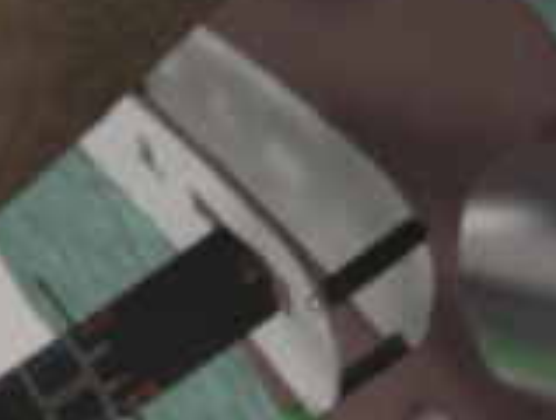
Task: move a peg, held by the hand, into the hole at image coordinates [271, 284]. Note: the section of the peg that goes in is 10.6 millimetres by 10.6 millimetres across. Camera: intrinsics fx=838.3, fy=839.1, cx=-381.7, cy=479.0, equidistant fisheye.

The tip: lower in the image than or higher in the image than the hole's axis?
Higher
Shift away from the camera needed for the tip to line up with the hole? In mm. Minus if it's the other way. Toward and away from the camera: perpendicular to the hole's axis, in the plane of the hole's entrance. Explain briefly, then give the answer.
Tip at [253, 265], hole at [271, 284]
Gap along the axis ≈ 12.4 mm
Pushed straight in, it lands at [314, 223]
Its miss has a component of 68.0 px closer to the camera
Scale that way ≈ 2.07 px/mm
Offset = 68.0 / 2.07 = 32.9 mm
Answer: 32.9
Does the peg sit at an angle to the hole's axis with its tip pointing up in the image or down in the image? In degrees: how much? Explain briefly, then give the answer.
Tip at [253, 265]
30 mm back along its center line: [91, 378]
If it were straight, that would be at [89, 374]
The difference has a component of 4.2 px down in the image
At about 7.16 px/mm, that's 4.2 / 7.16 = 0.6 mm
Its rear end leans asin(0.6 / 30) = 1° that way, so its tip points up in the image
Answer: Up, 1°
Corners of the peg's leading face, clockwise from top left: [226, 224], [265, 257], [279, 307], [243, 272]
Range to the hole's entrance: 16.4 cm
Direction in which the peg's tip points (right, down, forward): [0.73, -0.51, -0.46]
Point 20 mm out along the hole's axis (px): [188, 341]
